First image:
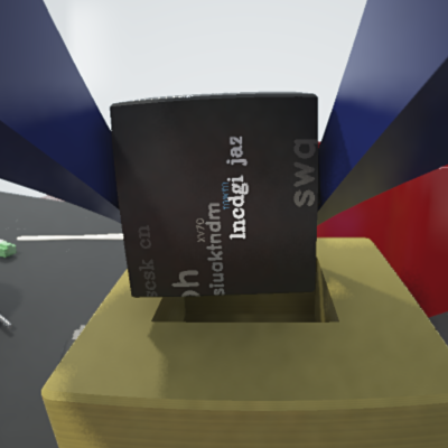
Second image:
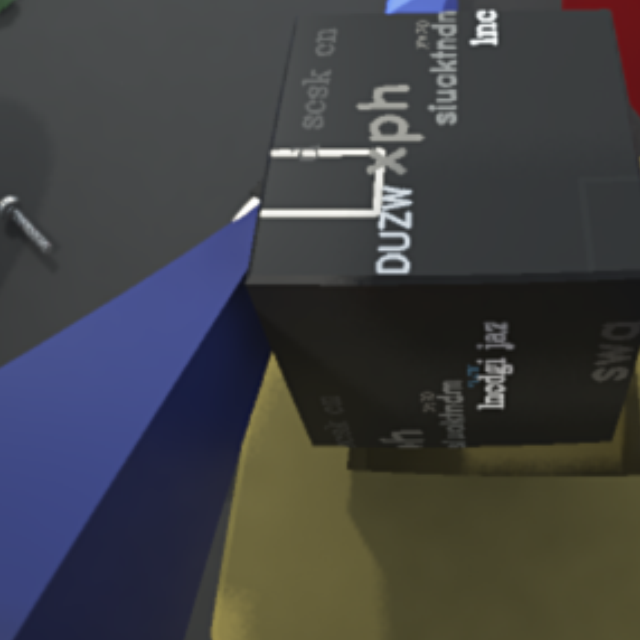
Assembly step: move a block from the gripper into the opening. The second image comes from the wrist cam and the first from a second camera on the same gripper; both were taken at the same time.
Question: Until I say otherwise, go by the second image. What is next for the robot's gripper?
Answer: Tilt the block's upper end 2 degrees farther from the camera, pivoting on its bottom. Twist it 2 degrees clockwise, as seen from its upper end. Move the block 6.8 mm right and 1.1 mm closer to the camera. Then slide it straight in.
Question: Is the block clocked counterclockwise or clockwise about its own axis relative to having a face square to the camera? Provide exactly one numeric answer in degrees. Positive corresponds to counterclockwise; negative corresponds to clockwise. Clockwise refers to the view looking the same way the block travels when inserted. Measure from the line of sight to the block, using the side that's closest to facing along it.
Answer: -2
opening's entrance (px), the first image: (247, 284)
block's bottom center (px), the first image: (225, 261)
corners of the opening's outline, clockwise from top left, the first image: (181, 257), (317, 257), (339, 322), (150, 321)
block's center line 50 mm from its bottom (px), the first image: (217, 97)
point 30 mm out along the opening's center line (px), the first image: (245, 190)
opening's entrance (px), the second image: (498, 350)
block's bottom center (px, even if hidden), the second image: (460, 322)
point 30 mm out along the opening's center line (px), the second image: (503, 251)
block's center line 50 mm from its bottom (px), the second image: (452, 130)
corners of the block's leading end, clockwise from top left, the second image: (338, 218), (581, 214), (606, 439), (318, 443)
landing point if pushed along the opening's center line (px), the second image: (461, 344)
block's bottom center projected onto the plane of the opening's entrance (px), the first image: (225, 283)
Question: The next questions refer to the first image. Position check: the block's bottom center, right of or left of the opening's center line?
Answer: left
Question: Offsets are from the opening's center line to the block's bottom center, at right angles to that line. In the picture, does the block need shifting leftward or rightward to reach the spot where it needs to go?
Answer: It needs shifting rightward.
